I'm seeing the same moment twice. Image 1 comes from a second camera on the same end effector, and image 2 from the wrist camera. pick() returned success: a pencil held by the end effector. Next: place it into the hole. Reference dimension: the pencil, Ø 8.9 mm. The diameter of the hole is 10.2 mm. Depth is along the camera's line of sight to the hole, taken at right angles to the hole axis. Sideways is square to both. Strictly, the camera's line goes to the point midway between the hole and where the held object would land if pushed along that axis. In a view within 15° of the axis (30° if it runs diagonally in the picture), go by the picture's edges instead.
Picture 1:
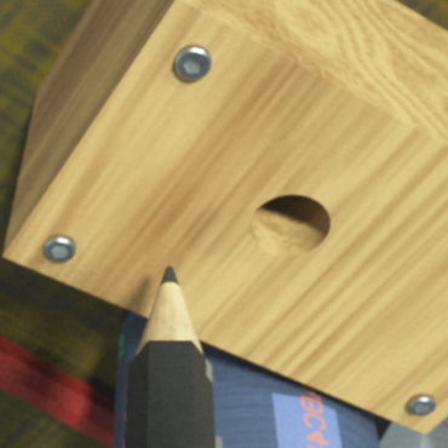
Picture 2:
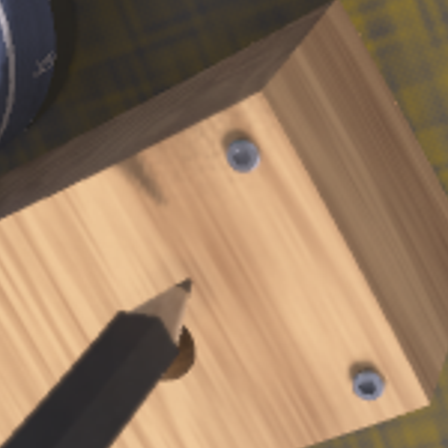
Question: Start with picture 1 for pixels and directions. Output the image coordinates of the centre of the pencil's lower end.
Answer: (169, 268)
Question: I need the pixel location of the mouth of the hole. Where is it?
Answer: (289, 226)
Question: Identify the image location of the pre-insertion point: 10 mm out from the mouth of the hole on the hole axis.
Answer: (298, 282)
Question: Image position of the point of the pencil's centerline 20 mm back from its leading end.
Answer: (170, 403)
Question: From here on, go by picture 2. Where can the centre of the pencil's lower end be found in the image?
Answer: (188, 281)
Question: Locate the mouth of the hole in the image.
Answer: (157, 346)
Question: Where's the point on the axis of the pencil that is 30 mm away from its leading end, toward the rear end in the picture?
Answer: (79, 421)
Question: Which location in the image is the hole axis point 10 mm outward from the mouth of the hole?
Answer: (126, 386)
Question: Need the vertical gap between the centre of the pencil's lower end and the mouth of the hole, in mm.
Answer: 7.0 mm
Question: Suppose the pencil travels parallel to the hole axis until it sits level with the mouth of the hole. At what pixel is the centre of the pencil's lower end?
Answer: (208, 255)
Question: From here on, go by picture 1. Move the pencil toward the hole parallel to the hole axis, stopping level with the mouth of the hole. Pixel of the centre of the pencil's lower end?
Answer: (169, 230)
